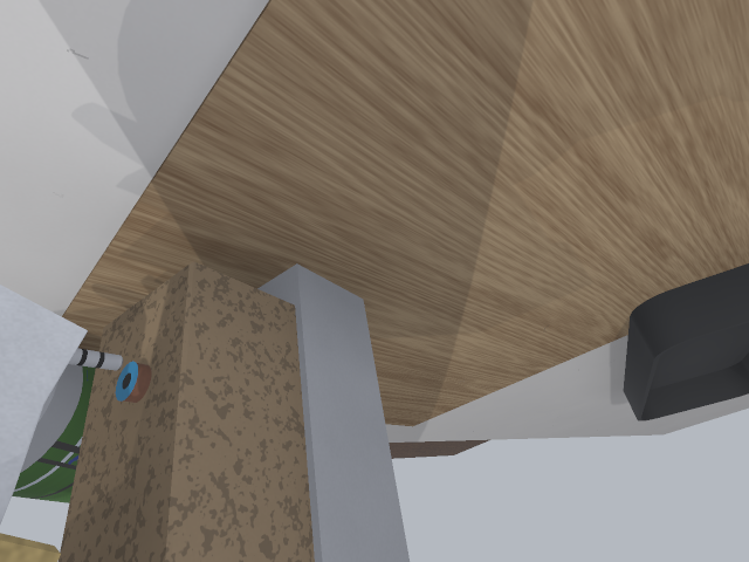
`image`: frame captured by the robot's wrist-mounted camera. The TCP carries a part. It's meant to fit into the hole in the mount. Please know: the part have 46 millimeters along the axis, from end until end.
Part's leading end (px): (120, 363)
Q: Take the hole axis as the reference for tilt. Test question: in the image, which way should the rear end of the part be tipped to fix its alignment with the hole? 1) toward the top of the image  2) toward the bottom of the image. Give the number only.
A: 1
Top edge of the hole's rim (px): (129, 372)
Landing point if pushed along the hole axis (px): (129, 365)
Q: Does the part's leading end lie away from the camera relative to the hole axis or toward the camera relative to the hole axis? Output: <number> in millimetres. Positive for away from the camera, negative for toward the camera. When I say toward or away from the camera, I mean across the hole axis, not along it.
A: +1.4
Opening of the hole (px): (126, 381)
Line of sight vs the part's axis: 66.7°
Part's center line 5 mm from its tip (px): (96, 359)
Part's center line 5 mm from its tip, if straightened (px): (97, 358)
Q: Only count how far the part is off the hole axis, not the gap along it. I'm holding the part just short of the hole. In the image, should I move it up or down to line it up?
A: down
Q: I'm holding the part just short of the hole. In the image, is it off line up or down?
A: up
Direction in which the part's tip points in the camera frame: [0.57, 0.30, 0.76]
